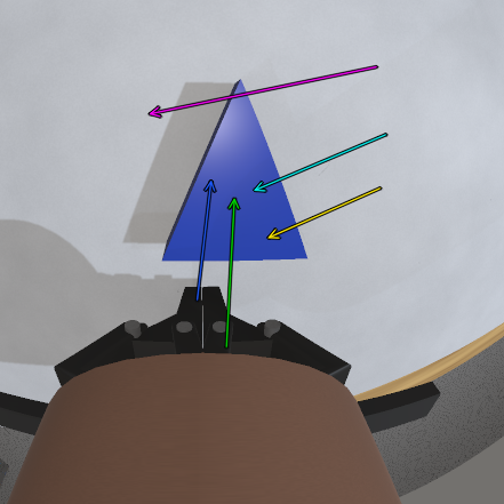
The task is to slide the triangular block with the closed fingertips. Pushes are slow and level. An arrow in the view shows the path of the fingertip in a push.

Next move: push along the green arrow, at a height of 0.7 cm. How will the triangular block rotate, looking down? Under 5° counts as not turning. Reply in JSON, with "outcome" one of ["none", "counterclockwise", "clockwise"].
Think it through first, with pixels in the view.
The push goes from (226, 347) to (234, 199).
In the view, it goes mostly up.
The center of mass is at (235, 198).
The push's line passes through the center of mass.
Pushing up, through the center of mass, slides it with almost no turn.
Answer: {"outcome": "none"}
